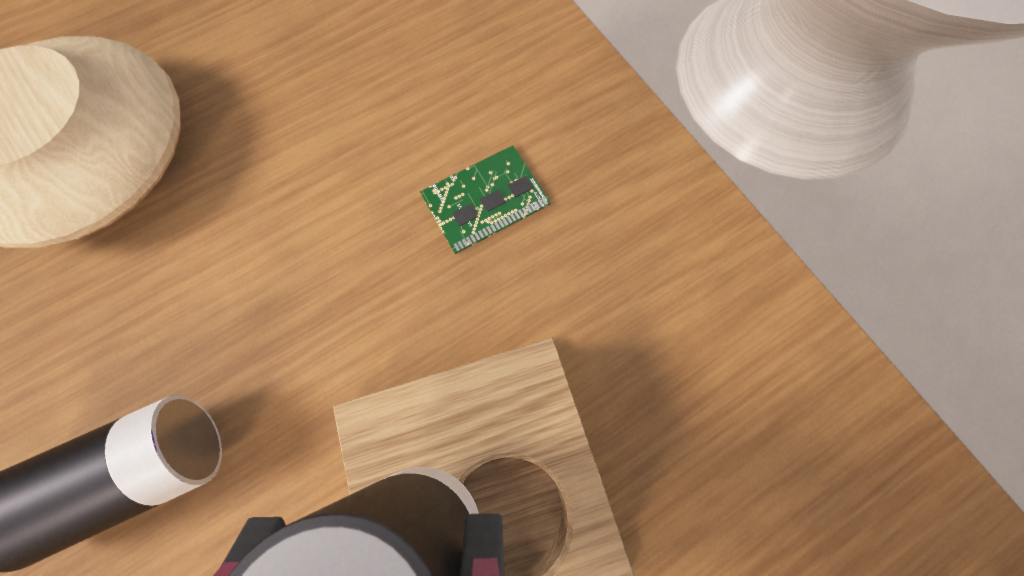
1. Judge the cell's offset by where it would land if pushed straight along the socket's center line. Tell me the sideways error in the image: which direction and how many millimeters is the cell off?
Left, 23.4 mm
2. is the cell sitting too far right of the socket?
no
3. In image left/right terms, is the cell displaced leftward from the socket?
Yes
